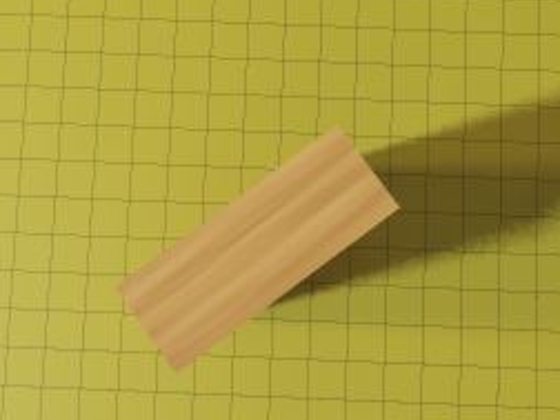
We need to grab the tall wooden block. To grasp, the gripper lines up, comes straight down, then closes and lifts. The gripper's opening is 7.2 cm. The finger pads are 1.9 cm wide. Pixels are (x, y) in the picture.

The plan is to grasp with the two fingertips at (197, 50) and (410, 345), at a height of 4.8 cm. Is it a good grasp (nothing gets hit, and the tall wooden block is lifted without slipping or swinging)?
Yes.
